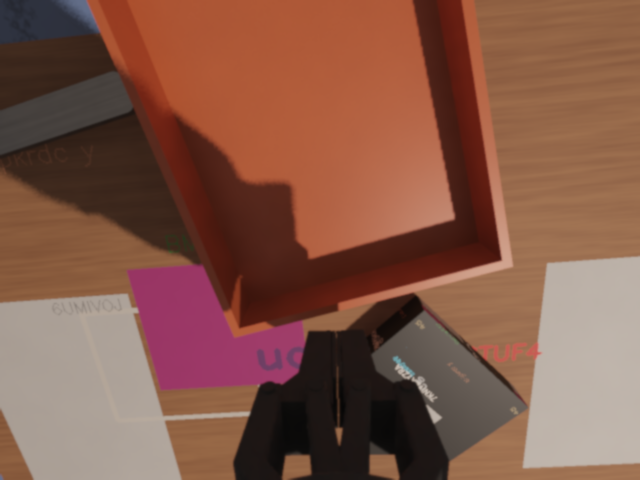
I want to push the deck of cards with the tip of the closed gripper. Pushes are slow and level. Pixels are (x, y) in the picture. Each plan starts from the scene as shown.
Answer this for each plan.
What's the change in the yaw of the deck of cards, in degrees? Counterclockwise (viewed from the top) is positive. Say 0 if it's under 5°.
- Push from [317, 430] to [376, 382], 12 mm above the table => -23
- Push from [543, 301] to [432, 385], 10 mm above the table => 0
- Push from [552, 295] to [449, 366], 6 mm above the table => 0
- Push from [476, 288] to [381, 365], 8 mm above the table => 50
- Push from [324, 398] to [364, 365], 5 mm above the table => -24
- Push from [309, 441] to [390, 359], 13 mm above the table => -39
